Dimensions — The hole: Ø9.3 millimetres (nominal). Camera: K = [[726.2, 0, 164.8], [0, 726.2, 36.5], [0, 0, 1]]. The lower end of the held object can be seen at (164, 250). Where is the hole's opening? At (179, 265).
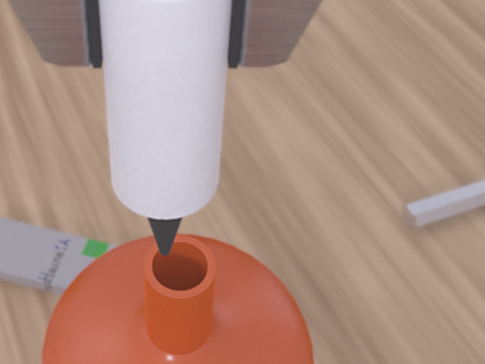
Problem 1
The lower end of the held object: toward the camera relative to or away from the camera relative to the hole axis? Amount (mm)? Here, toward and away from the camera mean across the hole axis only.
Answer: 3 mm toward

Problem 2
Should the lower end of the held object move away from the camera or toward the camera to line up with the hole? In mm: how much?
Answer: 3 mm away
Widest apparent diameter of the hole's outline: 56 px
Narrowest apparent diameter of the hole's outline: 49 px
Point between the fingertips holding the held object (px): (165, 55)
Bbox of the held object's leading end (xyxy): [159, 246, 170, 255]
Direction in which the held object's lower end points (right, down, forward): [0.00, 0.77, 0.63]
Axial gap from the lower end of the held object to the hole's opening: 8 mm
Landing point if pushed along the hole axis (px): (164, 279)
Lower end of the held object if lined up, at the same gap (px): (180, 237)
